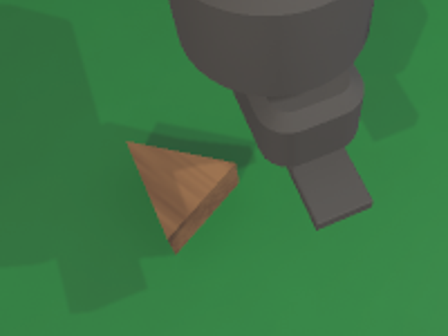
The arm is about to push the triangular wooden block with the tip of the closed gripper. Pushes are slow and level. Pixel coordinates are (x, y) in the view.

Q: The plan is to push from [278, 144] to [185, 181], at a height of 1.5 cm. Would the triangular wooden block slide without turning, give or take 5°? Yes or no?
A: No
